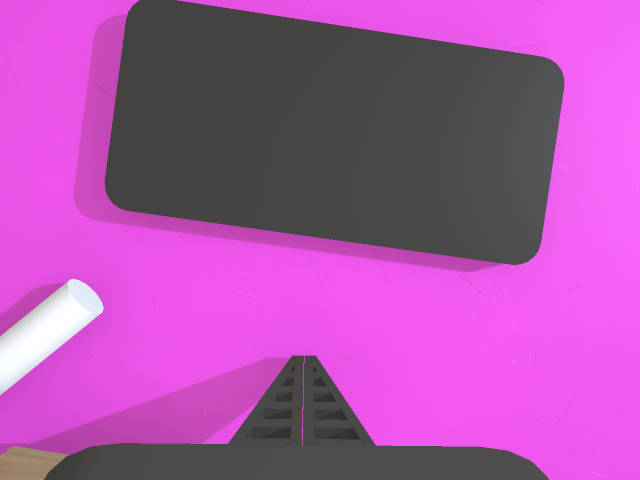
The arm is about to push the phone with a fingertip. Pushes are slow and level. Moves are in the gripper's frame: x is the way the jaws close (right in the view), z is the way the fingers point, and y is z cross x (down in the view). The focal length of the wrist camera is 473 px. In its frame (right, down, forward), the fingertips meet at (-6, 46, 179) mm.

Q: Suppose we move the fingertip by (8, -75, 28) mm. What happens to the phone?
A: It slides along with almost no turn.
